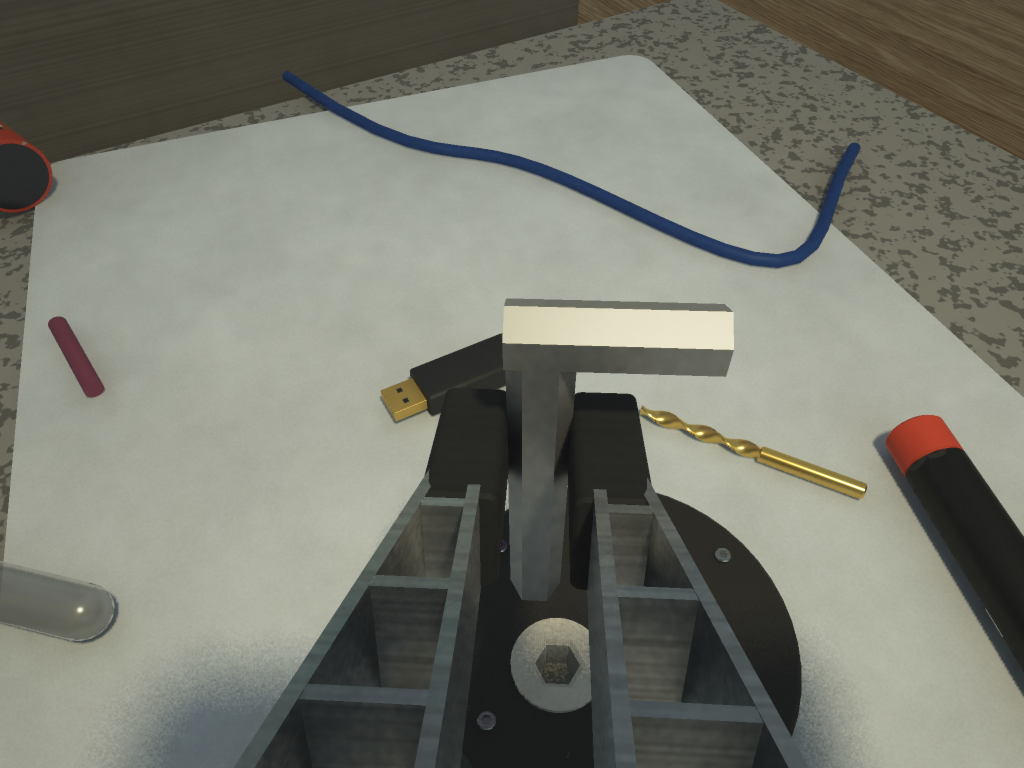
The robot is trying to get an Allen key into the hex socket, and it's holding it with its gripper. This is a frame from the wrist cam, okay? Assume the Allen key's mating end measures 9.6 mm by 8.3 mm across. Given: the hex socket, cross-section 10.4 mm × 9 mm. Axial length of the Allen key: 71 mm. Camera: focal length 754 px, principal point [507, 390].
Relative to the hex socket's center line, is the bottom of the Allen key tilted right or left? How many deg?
0.0 deg
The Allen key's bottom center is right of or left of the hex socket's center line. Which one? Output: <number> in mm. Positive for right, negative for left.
-6
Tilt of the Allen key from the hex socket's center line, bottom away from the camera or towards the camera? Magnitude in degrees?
0.0 deg
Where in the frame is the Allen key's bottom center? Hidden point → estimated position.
[535, 582]
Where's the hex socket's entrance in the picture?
[557, 662]
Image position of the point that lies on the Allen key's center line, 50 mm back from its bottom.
[539, 417]
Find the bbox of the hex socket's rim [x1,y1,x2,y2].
[536, 643, 579, 682]
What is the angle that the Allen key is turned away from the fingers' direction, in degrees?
71.3 deg
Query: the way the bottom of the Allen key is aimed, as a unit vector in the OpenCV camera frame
[0.01, 0.67, 0.75]
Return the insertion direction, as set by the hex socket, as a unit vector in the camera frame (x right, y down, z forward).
[0.01, 0.67, 0.75]
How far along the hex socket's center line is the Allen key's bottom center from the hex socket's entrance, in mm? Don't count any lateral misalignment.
37 mm
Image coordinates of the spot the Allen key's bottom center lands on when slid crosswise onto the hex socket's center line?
[564, 585]
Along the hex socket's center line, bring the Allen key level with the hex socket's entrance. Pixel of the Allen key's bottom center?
[533, 659]
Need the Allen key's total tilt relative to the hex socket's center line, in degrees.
0.0 deg
